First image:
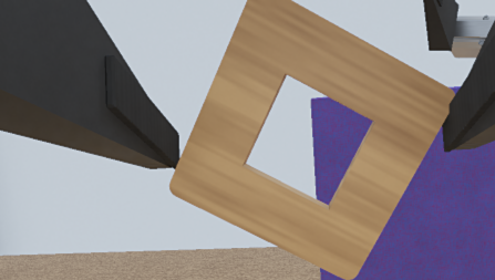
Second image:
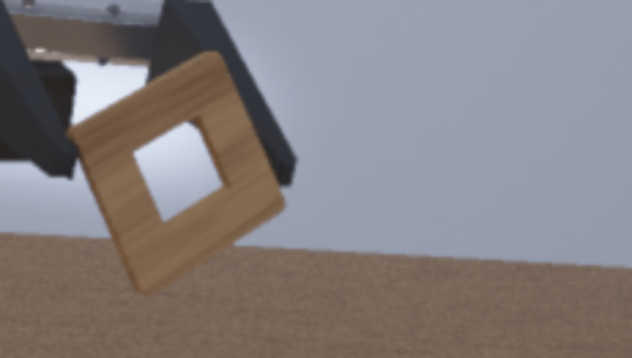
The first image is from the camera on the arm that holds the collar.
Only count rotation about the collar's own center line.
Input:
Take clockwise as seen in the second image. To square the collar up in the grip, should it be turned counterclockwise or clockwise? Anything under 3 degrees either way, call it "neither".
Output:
clockwise

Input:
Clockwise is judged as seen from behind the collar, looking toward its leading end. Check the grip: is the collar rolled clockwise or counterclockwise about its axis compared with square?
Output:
clockwise

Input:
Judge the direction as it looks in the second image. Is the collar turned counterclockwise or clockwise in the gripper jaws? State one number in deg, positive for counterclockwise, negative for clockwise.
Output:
30
